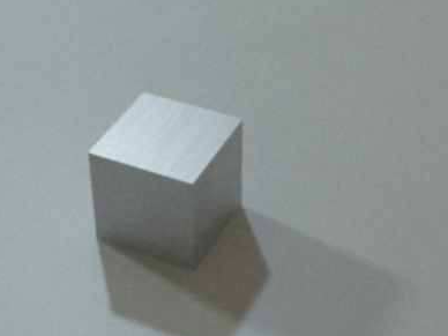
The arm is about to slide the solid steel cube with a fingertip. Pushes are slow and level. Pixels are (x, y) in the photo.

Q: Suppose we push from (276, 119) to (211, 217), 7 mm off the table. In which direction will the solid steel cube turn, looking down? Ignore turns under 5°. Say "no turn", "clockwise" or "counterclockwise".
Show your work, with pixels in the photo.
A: In the photo, it goes mostly down.
The center of mass is at (168, 179). Projected to the push's height, it's at (169, 202).
The push's line passes right of the center of mass.
Pushing down, right of the center of mass, turns it clockwise.
Answer: clockwise
